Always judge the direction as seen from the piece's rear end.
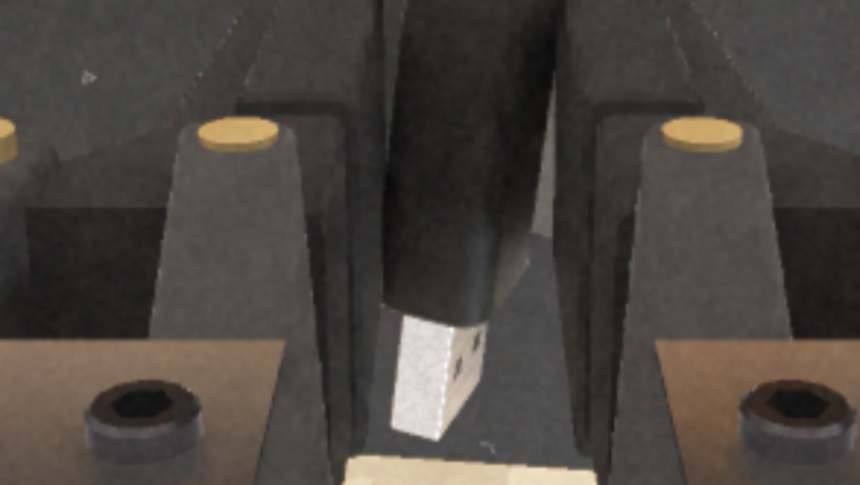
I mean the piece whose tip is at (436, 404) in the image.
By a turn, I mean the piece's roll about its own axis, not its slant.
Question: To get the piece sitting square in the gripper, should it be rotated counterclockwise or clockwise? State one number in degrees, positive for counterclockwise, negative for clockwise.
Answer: +18

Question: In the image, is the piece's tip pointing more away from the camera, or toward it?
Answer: away
